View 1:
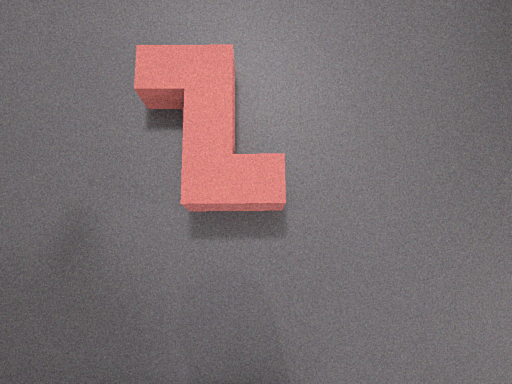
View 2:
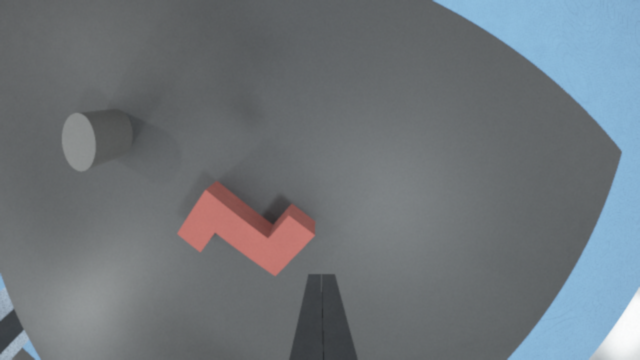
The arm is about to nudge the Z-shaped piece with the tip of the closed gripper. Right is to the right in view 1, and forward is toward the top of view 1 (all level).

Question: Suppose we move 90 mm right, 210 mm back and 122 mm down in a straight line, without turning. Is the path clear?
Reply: No
